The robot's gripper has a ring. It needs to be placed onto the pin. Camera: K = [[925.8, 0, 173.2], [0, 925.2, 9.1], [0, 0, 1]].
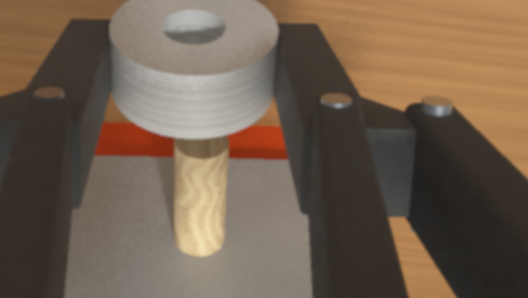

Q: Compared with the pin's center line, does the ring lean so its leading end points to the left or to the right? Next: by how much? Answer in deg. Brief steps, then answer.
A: Leading end at (192, 88)
10 mm back along its center line: (193, 47)
If it were straight, that would be at (193, 47)
The difference has a component of 0.0 px to the left
At about 4.97 px/mm, that's 0.0 / 4.97 = 0.0 mm
Its back end leans asin(0.0 / 10) = 0° that way
Final answer: 0°

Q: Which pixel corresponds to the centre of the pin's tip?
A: (201, 141)

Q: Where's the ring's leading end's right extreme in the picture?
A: (273, 90)

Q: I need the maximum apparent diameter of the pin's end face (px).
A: 54 px

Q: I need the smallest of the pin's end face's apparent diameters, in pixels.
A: 35 px

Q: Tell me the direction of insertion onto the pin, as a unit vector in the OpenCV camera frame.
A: [-0.01, 0.85, 0.52]

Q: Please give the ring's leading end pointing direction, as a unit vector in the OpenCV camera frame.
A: [-0.01, 0.85, 0.52]

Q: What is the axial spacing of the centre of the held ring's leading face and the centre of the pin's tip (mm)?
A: 14.0 mm

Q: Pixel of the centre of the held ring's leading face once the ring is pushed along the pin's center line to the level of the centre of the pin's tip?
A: (191, 140)
